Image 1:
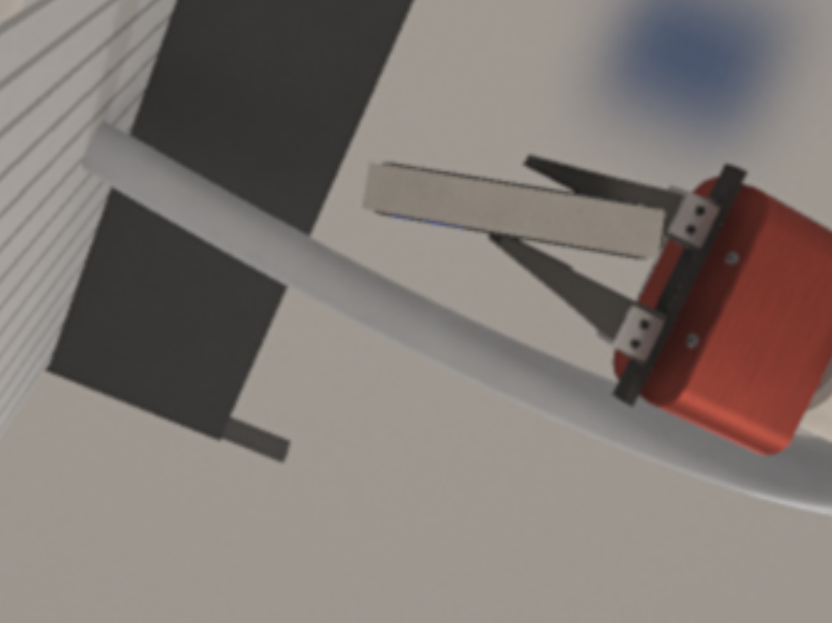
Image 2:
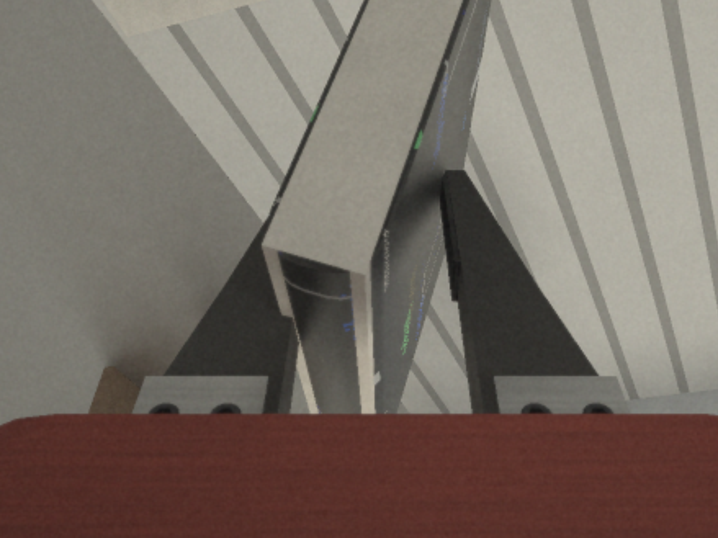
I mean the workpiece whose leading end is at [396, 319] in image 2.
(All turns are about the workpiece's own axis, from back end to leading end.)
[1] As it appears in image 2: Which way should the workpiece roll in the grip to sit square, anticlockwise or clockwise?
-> Anticlockwise
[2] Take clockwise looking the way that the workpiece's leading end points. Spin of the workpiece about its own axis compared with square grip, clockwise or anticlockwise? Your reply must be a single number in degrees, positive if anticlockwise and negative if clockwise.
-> -17
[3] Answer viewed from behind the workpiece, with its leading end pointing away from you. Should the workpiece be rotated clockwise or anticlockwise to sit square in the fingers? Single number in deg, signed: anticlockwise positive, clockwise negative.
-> 17
